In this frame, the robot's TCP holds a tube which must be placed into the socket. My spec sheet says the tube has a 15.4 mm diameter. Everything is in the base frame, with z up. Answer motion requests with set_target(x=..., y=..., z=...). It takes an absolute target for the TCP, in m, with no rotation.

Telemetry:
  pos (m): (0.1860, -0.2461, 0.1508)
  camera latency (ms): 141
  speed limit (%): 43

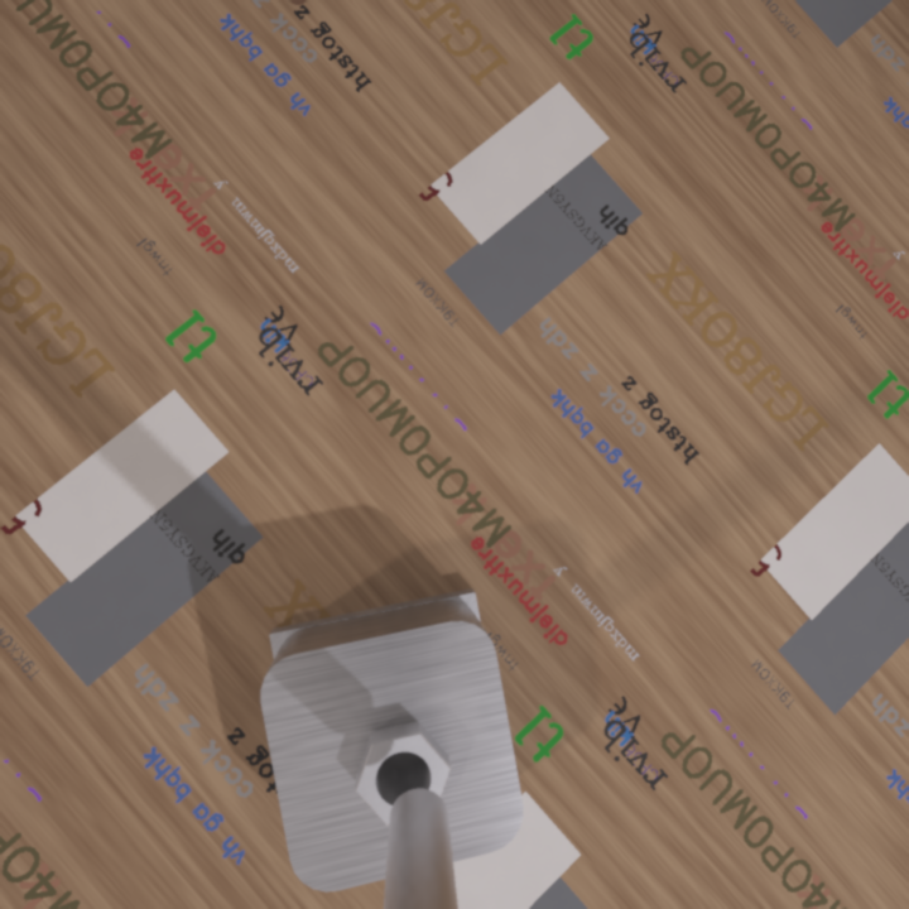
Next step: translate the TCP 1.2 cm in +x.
set_target(x=0.1980, y=-0.2461, z=0.1508)
